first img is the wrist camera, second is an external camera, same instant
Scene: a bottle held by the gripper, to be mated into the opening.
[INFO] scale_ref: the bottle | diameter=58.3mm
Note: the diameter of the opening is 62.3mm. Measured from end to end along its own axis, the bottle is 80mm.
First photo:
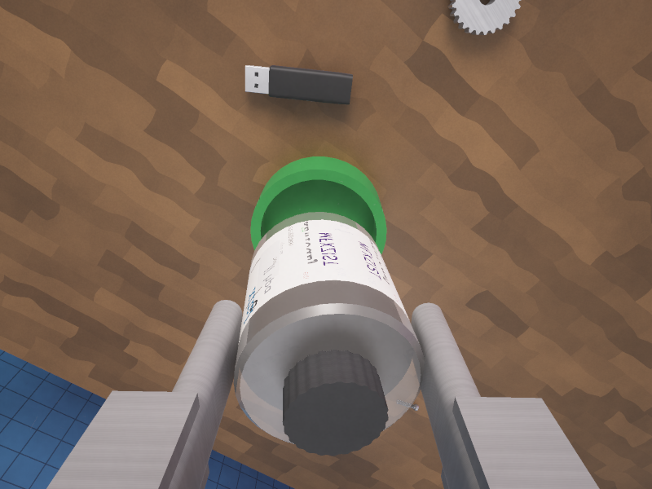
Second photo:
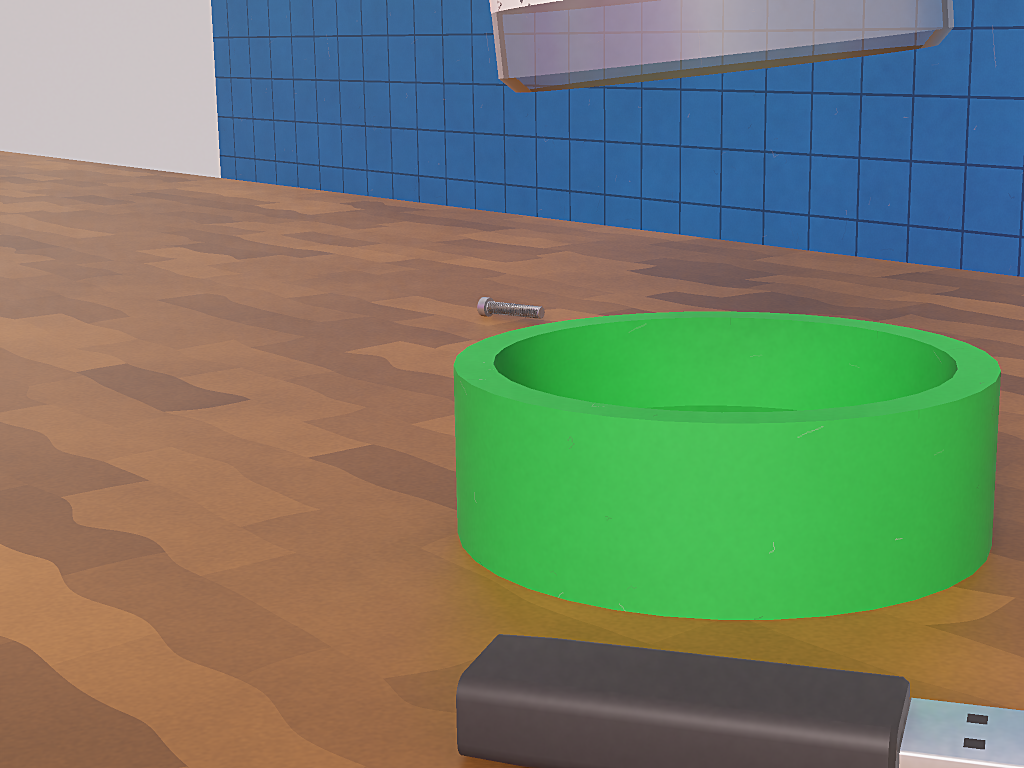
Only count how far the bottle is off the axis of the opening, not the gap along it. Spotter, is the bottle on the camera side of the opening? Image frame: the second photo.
Yes
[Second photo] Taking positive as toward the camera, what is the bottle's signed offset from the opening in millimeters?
+2 mm
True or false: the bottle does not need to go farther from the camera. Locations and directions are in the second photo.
False
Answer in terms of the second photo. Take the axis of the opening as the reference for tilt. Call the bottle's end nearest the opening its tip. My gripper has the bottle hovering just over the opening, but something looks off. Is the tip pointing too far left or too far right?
Too far right.
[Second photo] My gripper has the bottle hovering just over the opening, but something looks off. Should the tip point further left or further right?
Further left.
